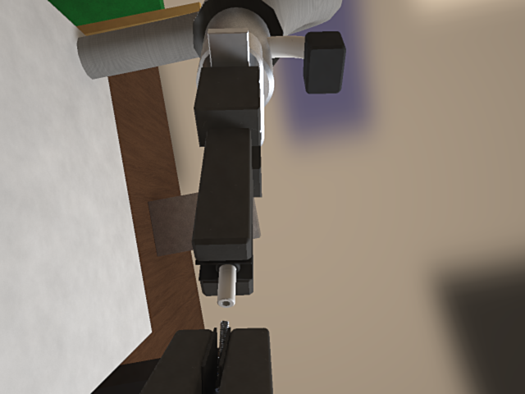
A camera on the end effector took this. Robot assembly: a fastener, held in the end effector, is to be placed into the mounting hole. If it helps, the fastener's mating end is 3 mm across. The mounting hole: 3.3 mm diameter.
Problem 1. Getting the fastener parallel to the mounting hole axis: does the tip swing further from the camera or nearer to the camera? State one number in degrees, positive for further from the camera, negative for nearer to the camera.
2

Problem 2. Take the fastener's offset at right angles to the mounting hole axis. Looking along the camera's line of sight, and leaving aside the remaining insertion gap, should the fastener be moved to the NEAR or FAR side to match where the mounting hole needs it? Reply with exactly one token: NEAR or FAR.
FAR

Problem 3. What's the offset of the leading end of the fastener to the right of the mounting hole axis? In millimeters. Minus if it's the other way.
-0.1

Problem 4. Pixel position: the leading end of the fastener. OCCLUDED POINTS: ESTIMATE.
(224, 322)

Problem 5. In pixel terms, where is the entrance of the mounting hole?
(226, 303)

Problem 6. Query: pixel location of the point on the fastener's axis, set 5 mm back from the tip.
(223, 336)

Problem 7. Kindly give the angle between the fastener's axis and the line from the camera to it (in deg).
63°

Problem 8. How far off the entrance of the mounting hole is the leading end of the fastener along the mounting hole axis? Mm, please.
7.9 mm

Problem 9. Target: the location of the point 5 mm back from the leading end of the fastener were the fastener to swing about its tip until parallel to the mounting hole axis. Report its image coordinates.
(223, 335)

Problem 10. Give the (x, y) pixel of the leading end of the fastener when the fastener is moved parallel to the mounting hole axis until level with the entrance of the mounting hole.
(225, 302)
